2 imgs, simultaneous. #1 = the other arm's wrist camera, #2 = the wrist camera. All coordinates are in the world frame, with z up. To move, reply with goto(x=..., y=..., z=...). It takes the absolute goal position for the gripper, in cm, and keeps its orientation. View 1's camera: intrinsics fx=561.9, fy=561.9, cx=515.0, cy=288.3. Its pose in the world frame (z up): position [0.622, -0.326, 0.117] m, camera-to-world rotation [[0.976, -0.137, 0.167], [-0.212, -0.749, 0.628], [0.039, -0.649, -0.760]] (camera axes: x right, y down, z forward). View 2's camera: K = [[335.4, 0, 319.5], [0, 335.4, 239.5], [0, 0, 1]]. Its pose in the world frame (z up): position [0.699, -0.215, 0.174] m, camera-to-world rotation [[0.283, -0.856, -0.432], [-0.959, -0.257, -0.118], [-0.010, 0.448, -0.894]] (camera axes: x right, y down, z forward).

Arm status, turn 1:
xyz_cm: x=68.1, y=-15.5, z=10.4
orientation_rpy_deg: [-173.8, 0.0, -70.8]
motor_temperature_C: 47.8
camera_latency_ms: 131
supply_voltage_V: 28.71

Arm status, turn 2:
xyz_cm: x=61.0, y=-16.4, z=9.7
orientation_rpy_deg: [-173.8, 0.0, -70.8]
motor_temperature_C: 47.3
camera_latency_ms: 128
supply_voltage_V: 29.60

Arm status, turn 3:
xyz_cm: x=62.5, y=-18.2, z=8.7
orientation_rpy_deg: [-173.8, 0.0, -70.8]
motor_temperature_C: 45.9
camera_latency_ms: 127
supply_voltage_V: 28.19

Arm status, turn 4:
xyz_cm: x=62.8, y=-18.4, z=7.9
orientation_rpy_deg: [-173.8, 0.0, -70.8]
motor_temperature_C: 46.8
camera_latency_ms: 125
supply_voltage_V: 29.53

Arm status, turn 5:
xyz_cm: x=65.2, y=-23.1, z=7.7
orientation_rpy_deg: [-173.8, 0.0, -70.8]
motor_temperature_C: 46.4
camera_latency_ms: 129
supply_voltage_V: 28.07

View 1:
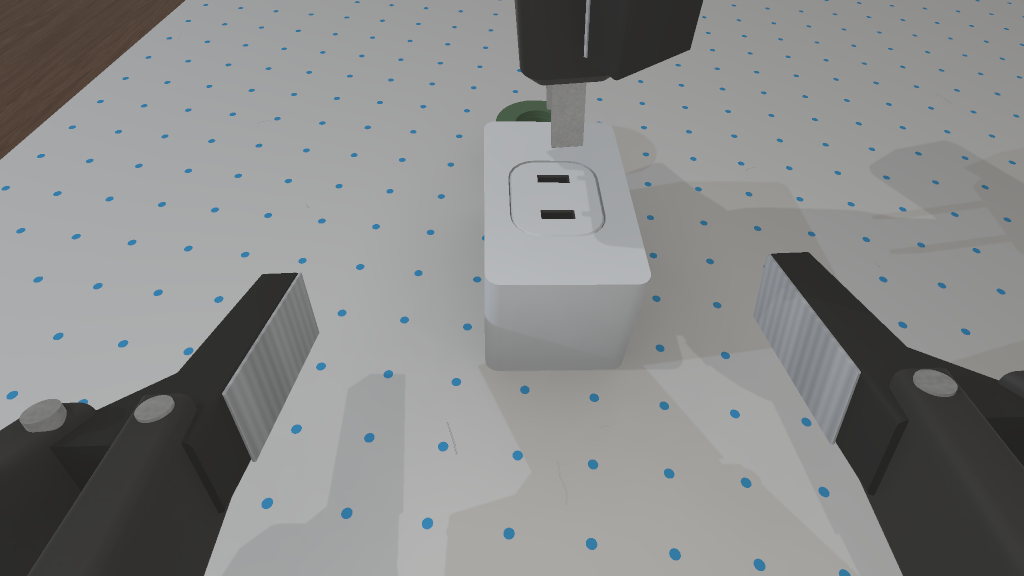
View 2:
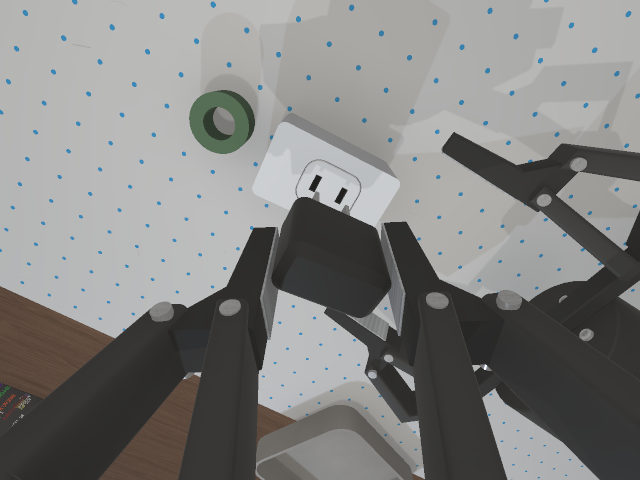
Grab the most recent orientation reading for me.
[-173.8, 0.0, -70.8]
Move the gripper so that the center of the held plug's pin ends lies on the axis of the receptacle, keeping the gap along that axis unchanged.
goto(x=65.2, y=-23.1, z=7.7)
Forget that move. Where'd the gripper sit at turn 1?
x=68.1, y=-15.5, z=10.4
